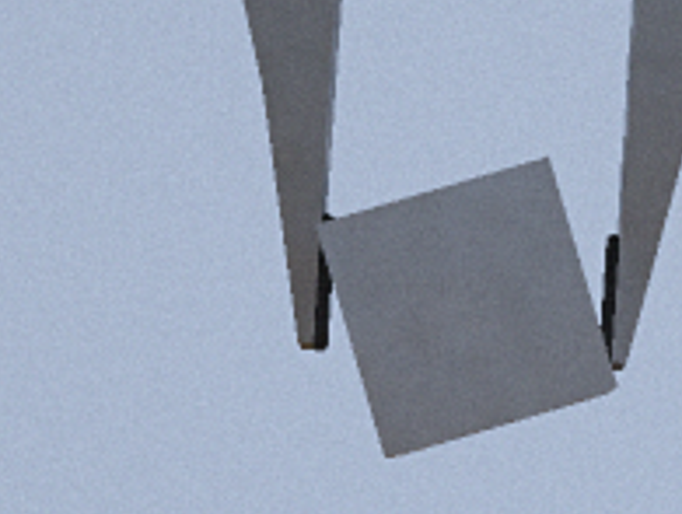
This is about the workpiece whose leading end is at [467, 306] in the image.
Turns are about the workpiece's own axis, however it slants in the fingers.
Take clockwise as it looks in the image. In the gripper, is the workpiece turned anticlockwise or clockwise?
anticlockwise
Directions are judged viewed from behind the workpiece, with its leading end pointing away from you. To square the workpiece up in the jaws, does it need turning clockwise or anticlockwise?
anticlockwise
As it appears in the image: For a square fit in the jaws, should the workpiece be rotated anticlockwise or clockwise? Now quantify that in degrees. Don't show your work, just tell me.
clockwise, 20°
